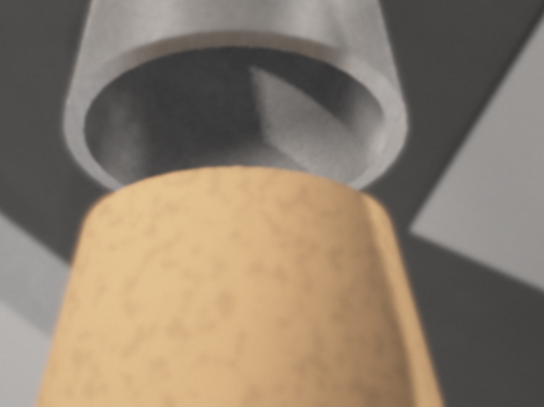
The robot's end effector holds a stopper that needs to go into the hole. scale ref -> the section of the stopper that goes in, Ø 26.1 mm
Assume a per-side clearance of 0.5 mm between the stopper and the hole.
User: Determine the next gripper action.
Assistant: It's lined up and straight, so guide it straight in.

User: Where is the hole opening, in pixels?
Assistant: (235, 145)

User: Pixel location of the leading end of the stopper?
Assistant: (237, 242)

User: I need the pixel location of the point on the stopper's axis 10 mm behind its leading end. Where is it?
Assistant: (238, 387)

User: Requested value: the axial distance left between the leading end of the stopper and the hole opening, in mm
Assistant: 9.0 mm

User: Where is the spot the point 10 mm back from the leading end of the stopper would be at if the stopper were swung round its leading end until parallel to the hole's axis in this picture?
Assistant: (237, 387)

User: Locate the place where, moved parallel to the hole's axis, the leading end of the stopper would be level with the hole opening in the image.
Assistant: (237, 145)

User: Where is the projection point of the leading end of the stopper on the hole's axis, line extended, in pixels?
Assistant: (235, 242)

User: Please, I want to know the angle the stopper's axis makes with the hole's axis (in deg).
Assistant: 0°
